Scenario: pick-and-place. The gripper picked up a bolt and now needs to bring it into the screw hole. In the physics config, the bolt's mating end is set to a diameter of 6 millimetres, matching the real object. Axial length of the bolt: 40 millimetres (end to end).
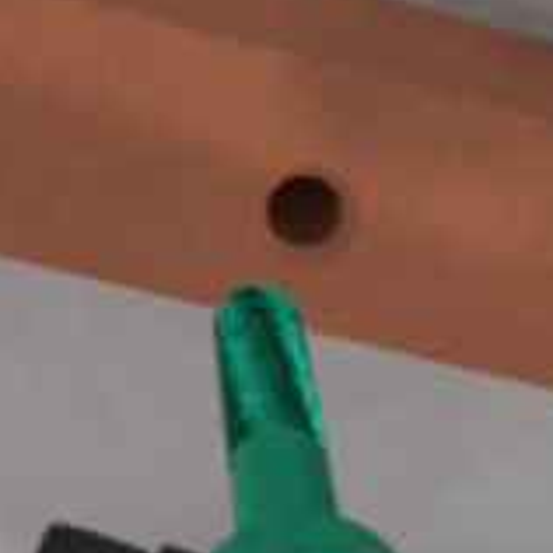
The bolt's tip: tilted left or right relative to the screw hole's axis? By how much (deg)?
2 deg left

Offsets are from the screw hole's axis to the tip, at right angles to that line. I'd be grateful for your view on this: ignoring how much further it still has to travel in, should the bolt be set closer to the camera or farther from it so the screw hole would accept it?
farther
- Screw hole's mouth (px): [304, 216]
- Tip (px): [256, 321]
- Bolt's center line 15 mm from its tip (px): [272, 425]
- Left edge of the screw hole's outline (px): [266, 219]
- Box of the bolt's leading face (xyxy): [214, 281, 299, 360]
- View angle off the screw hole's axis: 20 deg
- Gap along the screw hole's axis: 35 mm
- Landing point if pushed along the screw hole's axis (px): [248, 155]
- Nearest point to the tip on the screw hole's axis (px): [326, 394]
